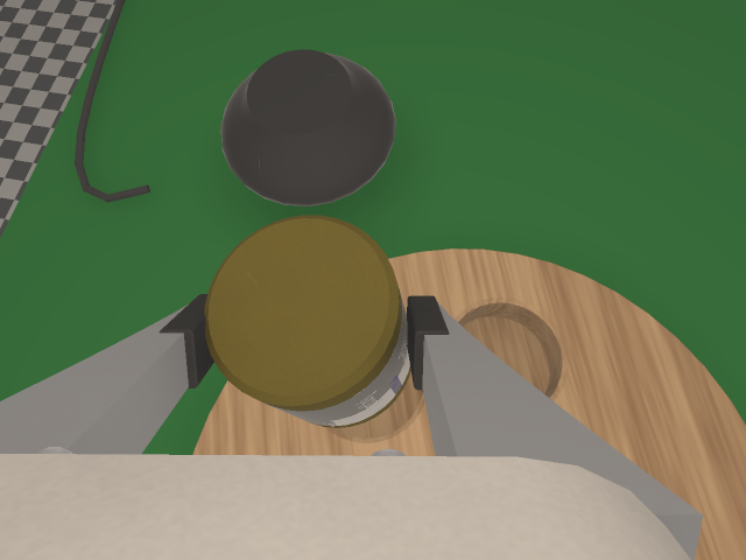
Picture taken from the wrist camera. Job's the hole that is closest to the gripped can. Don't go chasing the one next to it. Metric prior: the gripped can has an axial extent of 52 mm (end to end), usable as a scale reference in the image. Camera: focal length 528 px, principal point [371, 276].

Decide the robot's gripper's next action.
Tilt the gripped can's top 6° right, pivoting on its leading end. Move the gripped can 5.0 mm right and 2.1 mm up in the image. Then guide it straight in.
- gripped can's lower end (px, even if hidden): [341, 352]
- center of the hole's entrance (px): [366, 378]
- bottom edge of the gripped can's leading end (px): [339, 421]
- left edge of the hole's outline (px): [309, 378]
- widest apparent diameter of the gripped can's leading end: 136 px
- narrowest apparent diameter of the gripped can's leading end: 128 px
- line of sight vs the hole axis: 11°
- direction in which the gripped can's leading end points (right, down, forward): [0.15, 0.37, 0.92]

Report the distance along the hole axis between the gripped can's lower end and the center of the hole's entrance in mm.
Hard to tell when looking along the axis: probably 44 to 69 mm. A look from the side would settle it.
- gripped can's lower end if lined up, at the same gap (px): [356, 346]
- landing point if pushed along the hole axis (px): [355, 383]
